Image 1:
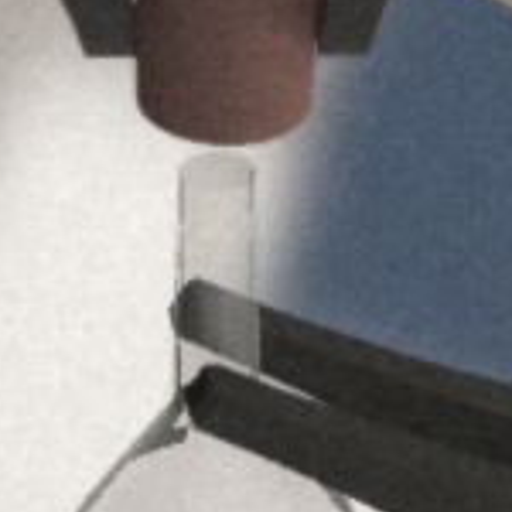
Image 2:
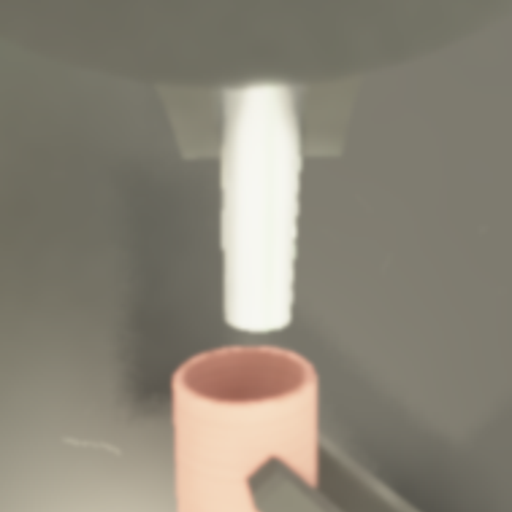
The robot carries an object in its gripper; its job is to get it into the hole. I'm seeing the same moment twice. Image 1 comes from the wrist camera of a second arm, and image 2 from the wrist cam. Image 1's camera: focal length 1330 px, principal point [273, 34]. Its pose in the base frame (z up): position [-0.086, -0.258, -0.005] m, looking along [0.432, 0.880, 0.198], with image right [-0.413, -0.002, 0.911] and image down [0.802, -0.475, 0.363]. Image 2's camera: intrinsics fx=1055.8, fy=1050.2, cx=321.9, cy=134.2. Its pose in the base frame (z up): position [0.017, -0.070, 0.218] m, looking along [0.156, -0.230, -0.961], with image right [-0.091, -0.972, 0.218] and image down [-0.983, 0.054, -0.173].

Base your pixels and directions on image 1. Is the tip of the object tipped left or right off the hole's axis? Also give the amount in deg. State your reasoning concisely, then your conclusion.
Tip at [217, 170]
50 mm back along its center line: [215, 435]
If it were straight, that would be at [207, 428]
The difference has a component of 8.8 px right
At about 6.23 px/mm, that's 8.8 / 6.23 = 1.4 mm
Its back end leans asin(1.4 / 50) = 2° that way, so its tip points left
Answer: 2° left
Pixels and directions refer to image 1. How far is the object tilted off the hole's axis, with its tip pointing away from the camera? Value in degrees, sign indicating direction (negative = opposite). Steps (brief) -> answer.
Tip at [217, 170]
50 mm back along its center line: [215, 435]
If it were straight, that would be at [207, 428]
The difference has a component of 7.4 px toward the camera
At about 4.61 px/mm, that's 7.4 / 4.61 = 1.6 mm
Its back end leans asin(1.6 / 50) = 2° that way, so its tip points away from the camera
Answer: +2
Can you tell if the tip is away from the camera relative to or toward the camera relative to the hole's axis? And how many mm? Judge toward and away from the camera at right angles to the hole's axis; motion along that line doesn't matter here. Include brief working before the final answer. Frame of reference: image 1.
Image 1: tip at [217, 170], hole at [223, 100]
Image 2: tip at [257, 317], hole at [244, 374]
Let g be the gap along the axis, d the offset away from image 1's camera, and s the offset to the right in image 1
s ≈ -0.6 mm
In image 1 it looks 10.1 mm out along the axis: 0.85 g - 0.52 d = 10.1
In image 2 it looks 2.5 mm across the axis (right is positive): -0.99 d + 0.15 s = 2.5
Solving: g = 10.3 mm, d = -2.6 mm
Answer: 2.6 mm toward
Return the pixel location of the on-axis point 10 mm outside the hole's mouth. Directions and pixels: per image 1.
[221, 159]
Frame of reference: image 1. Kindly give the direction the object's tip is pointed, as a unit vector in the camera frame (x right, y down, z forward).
[0.02, -0.89, -0.45]
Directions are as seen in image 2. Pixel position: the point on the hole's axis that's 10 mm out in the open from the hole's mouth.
[243, 321]
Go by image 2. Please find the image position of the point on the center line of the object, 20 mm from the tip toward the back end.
[259, 208]
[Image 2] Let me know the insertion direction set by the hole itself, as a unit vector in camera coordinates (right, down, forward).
[0.01, 0.98, 0.21]
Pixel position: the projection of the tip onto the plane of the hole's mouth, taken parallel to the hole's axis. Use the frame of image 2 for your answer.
[258, 371]
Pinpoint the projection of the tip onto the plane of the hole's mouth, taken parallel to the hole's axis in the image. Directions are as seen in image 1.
[219, 109]
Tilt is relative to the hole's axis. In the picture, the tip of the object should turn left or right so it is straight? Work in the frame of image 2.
right
